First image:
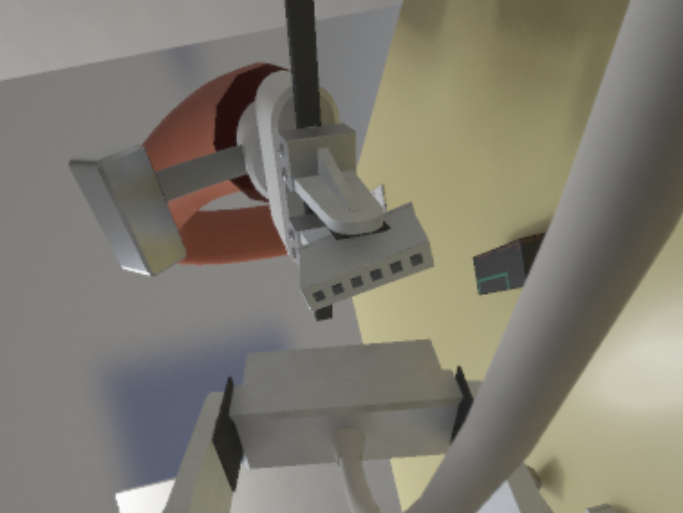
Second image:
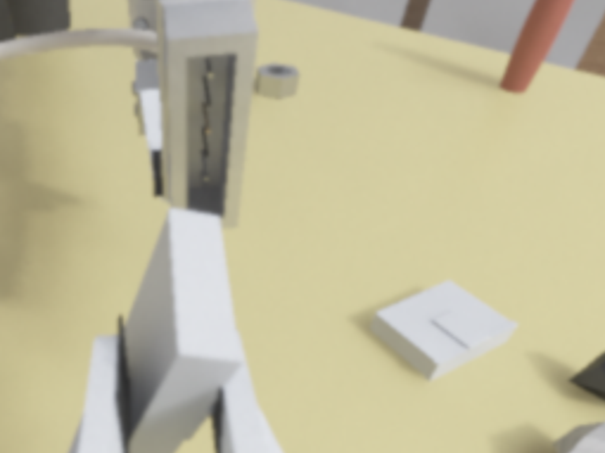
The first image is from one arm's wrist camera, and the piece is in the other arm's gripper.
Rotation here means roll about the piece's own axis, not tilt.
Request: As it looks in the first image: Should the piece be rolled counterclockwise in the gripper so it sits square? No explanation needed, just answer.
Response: no
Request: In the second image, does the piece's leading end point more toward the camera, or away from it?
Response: away
